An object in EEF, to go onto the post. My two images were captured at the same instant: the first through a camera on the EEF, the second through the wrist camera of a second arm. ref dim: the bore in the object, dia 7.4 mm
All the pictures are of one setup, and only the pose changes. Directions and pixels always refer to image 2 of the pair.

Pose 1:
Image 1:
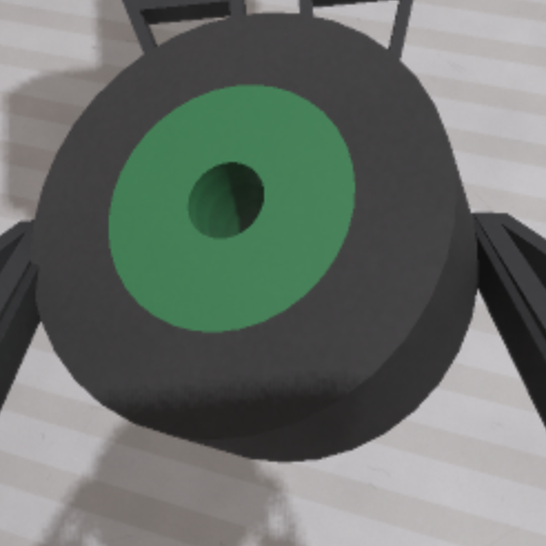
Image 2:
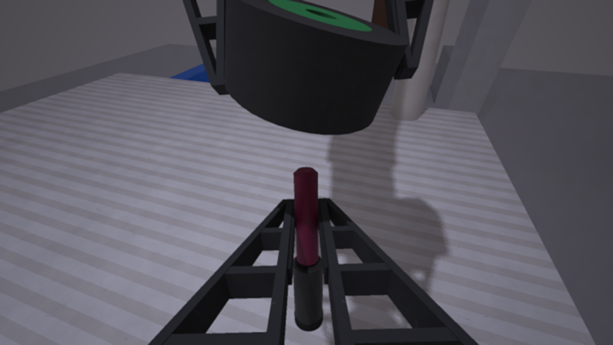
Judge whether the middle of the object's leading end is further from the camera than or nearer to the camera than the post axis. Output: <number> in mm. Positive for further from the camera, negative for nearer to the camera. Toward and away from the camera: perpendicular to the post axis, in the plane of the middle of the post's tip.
4.0
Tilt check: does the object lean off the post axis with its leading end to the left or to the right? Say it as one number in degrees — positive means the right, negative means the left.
-14
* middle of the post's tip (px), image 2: [305, 169]
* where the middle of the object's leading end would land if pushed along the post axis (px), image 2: [304, 165]

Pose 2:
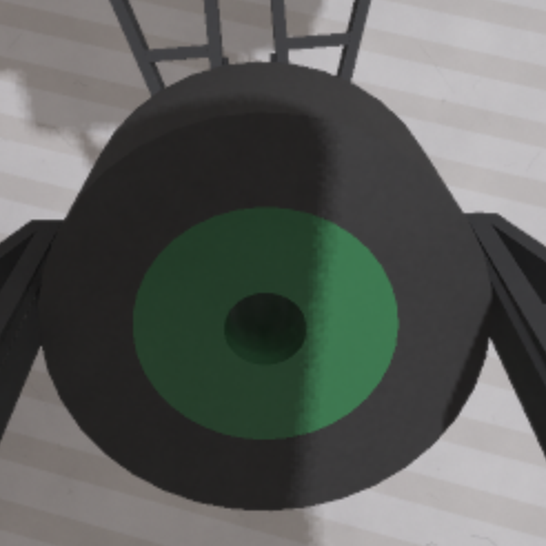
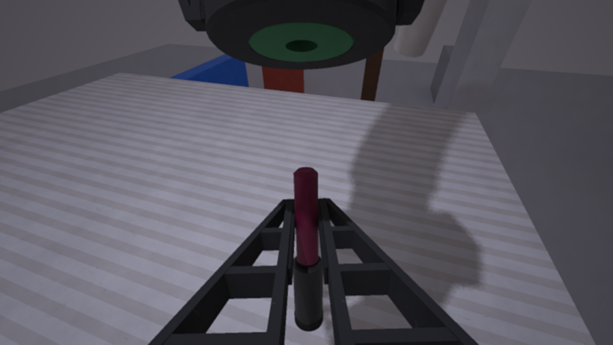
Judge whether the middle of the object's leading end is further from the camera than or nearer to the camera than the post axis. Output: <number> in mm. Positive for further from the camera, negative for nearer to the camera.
-3.6
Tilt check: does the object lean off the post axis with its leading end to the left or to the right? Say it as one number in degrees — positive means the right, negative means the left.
-1
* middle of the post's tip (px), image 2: [305, 169]
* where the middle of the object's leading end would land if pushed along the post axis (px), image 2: [304, 173]

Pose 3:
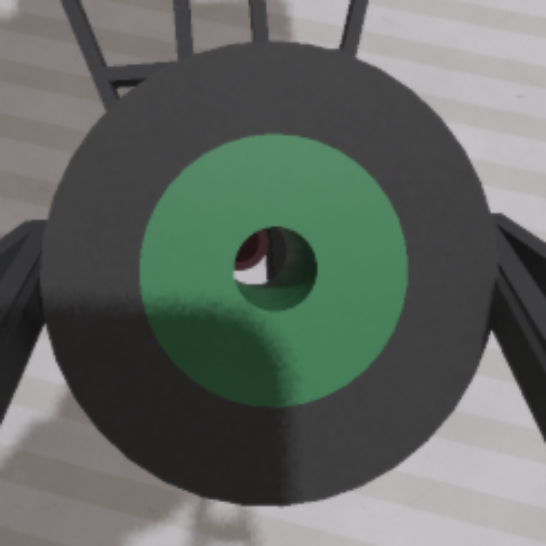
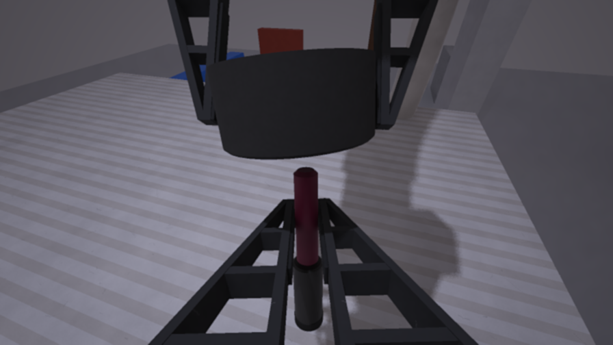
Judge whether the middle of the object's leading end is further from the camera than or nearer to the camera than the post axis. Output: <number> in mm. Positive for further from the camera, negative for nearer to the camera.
0.6
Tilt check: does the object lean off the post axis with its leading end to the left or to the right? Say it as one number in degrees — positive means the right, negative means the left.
4
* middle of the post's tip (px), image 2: [305, 169]
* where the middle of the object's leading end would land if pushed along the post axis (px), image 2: [300, 169]

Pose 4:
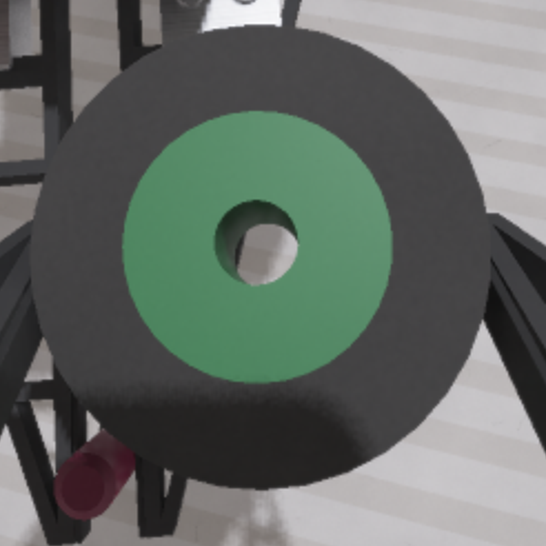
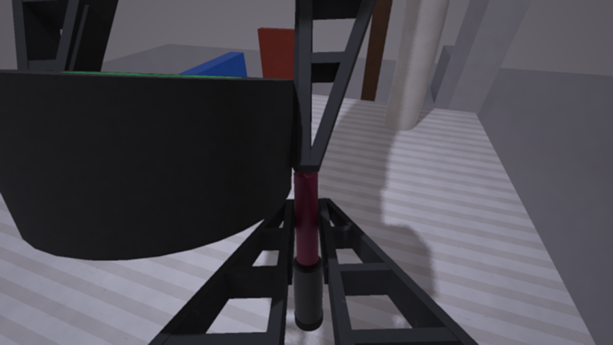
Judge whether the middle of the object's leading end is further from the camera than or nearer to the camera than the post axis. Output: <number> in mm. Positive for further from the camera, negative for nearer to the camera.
-18.6
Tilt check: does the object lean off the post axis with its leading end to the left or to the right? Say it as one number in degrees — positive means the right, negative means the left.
-3
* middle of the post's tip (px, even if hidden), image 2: [305, 169]
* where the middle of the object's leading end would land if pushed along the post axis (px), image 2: [188, 211]
